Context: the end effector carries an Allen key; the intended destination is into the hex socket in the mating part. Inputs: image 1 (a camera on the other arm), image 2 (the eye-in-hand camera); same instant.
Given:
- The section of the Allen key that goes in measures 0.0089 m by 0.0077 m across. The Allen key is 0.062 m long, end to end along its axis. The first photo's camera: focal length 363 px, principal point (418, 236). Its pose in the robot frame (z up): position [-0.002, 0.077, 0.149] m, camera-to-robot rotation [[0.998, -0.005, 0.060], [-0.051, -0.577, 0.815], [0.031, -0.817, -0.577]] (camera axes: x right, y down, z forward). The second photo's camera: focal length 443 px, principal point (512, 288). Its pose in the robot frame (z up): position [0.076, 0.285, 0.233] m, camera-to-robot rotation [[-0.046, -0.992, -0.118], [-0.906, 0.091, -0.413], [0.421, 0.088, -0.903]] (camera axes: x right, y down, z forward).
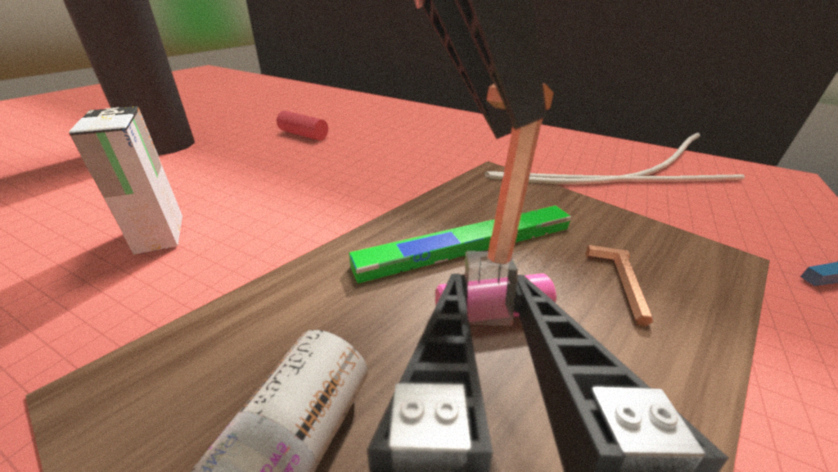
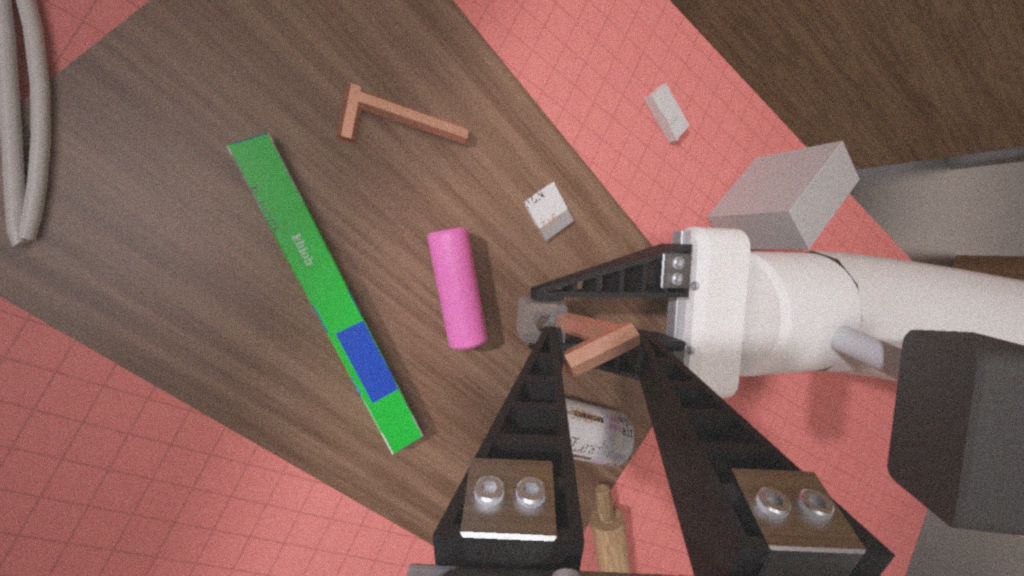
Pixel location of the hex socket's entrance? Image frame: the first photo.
(490, 259)
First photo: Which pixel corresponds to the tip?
(498, 260)
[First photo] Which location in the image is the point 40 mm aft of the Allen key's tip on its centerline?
(521, 153)
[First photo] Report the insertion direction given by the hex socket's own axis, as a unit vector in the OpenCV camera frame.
[-0.02, 0.96, 0.29]
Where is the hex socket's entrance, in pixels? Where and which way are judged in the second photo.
(545, 323)
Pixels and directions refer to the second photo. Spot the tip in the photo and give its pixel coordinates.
(564, 321)
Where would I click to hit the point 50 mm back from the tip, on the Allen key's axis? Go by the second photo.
(611, 335)
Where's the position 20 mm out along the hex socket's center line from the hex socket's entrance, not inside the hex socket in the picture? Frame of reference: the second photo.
(554, 333)
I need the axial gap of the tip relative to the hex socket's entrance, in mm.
2.7 mm
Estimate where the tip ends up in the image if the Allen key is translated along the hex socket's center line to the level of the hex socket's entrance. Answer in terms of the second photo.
(562, 320)
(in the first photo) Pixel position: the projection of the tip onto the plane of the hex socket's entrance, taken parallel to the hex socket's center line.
(498, 266)
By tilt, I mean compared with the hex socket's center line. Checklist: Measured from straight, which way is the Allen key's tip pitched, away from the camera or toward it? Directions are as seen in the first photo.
The tip is pitched 4° away from the camera.
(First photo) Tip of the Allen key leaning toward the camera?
No
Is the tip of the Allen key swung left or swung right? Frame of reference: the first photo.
It's swung left.
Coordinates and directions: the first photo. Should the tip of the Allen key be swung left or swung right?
It should be swung right.
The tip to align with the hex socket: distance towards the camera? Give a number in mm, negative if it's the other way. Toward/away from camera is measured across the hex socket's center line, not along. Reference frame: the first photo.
-7.7
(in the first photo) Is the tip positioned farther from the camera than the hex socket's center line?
No
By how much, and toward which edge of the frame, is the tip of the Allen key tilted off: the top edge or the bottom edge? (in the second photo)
5° toward the bottom edge
